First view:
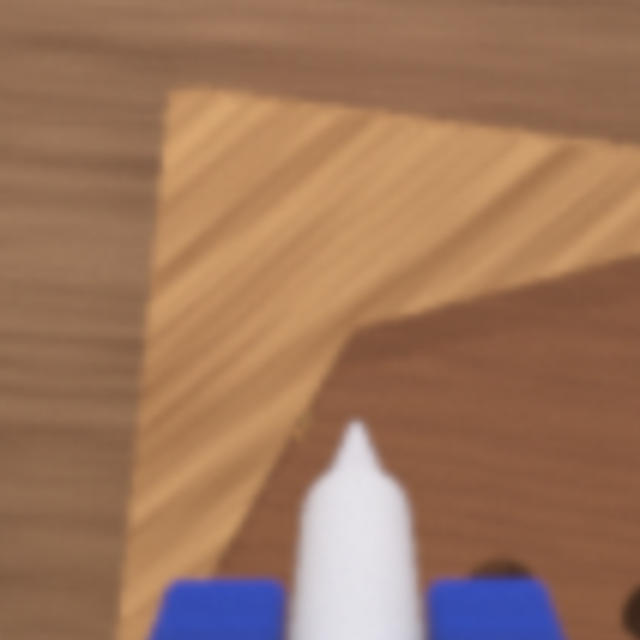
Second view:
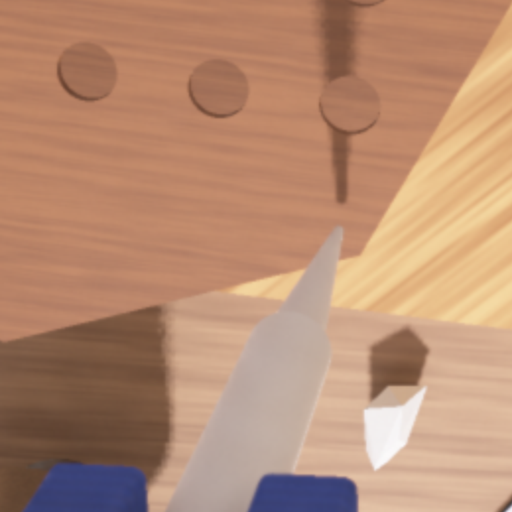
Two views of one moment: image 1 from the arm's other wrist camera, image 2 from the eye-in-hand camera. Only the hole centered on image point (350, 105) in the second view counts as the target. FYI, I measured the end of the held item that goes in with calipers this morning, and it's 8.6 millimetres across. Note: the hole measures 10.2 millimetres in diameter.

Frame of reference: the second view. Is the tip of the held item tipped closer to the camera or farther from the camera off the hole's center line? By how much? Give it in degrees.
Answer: 0°

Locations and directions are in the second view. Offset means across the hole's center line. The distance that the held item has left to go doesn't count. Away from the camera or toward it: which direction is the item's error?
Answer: Away from the camera.

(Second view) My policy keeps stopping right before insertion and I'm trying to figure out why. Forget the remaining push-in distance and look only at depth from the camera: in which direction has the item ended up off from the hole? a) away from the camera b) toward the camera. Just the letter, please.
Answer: a

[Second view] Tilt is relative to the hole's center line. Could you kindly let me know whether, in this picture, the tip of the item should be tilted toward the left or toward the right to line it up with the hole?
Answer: The tip should be tilted toward the left.

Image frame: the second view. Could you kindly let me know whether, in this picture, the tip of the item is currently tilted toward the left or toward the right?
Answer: The tip is tilted toward the right.
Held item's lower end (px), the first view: (356, 429)
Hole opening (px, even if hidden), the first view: (342, 571)
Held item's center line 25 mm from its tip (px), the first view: (356, 476)
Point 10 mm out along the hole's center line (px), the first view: (338, 593)
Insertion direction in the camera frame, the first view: [0.05, -0.29, 0.96]
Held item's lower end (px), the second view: (338, 230)
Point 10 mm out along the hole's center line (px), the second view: (344, 124)
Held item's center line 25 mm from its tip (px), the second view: (313, 292)
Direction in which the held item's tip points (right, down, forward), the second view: [0.10, -0.27, 0.96]
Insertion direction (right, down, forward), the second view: [0.04, -0.29, 0.96]
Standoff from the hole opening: 3.6 mm
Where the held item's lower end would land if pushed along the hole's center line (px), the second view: (340, 222)
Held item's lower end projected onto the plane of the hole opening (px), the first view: (357, 423)

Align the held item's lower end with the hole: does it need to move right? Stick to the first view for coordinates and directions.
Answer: No

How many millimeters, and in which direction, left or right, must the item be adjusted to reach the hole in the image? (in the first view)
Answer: 2.1 mm, left

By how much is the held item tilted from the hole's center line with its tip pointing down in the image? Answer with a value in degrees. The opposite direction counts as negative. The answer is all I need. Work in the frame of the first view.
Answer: -1
